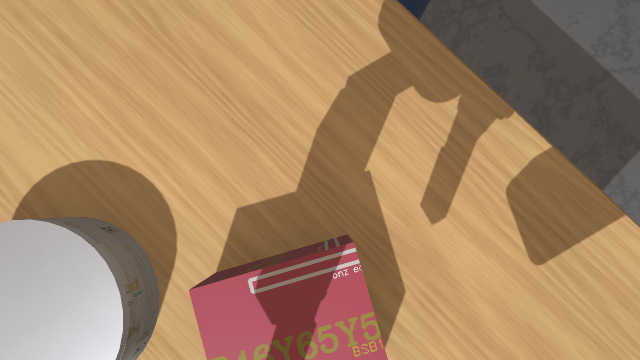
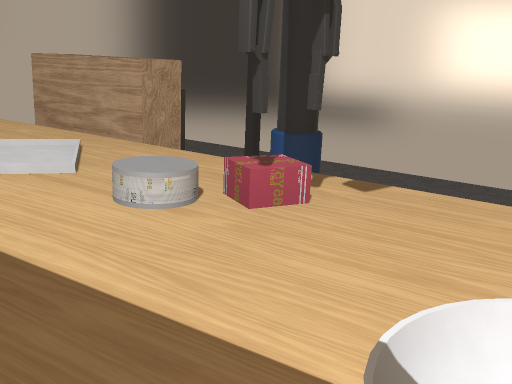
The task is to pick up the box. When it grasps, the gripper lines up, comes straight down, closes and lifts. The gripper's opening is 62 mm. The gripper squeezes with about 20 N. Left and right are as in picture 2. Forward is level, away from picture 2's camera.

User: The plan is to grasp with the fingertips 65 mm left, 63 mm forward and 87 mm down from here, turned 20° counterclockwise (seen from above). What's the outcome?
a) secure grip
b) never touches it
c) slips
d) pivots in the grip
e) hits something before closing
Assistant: e
